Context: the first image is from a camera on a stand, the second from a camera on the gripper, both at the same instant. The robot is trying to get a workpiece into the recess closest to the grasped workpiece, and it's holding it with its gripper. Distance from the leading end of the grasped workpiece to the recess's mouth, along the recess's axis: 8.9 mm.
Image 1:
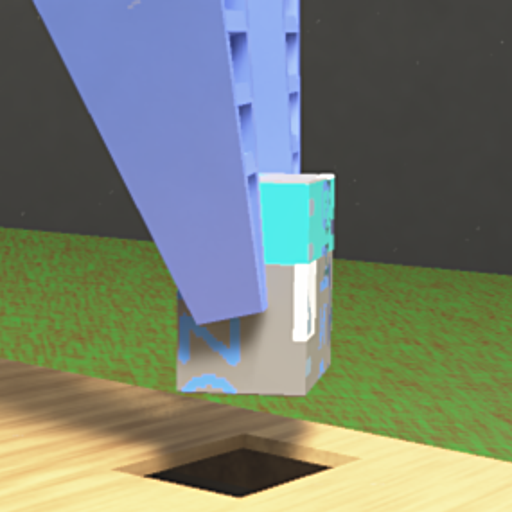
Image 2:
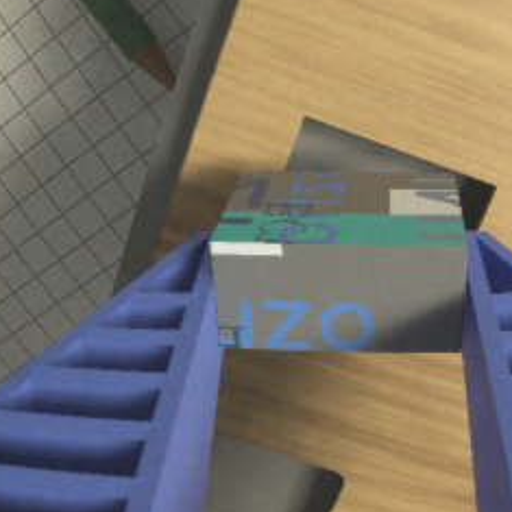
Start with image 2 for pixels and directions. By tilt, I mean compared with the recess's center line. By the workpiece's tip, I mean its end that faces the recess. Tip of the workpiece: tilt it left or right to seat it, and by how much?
Left by 2°
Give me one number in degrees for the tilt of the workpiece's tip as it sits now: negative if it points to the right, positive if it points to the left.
-2°
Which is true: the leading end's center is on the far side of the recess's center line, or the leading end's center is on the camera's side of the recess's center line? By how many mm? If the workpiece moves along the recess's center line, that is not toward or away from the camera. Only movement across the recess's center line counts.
0 mm
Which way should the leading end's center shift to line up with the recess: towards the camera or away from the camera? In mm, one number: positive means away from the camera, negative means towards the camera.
0
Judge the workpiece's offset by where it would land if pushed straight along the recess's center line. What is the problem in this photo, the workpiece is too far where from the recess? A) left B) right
A
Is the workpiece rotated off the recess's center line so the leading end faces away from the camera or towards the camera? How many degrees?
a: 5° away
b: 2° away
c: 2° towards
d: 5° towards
d
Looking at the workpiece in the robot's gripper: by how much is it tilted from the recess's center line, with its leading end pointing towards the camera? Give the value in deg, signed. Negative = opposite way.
5
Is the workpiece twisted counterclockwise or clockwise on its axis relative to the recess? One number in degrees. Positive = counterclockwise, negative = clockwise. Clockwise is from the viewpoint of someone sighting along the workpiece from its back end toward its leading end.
21
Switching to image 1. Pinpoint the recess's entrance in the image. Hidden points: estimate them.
(242, 463)
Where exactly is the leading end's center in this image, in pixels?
(257, 378)
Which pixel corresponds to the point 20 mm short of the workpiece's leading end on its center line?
(260, 199)
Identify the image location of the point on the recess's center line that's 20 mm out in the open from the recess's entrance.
(260, 285)
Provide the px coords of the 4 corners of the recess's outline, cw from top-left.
(109, 469), (244, 433), (363, 458), (239, 499)
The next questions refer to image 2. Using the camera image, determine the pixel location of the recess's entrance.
(383, 200)
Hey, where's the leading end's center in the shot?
(348, 218)
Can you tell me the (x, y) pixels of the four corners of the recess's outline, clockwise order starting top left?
(304, 115), (497, 186), (456, 279), (268, 213)
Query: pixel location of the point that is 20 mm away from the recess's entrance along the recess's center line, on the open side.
(386, 249)
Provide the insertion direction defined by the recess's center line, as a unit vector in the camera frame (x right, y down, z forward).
[0.01, -0.23, 0.97]
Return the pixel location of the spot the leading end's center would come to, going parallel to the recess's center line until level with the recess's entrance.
(349, 199)
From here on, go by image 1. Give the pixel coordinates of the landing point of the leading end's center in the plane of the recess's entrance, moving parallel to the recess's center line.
(249, 455)
